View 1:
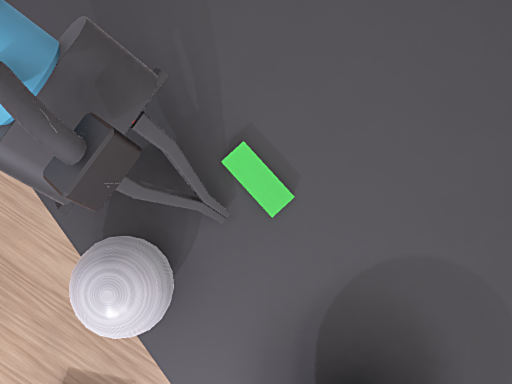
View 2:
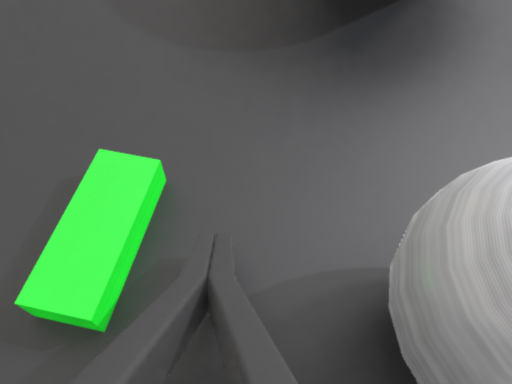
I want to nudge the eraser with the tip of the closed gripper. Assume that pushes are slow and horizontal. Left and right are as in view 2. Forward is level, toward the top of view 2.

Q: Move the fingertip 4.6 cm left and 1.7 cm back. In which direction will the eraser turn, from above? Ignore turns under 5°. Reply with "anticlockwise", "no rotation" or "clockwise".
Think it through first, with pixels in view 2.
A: The push goes from [215, 250] to [49, 302].
In view 2, it goes mostly left.
The center of mass is at [101, 232].
The push's line passes below the center of mass.
Pushing left, below the center of mass, turns it clockwise.
Answer: clockwise

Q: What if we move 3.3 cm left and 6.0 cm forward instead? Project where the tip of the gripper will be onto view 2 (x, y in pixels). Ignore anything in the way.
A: [140, 108]
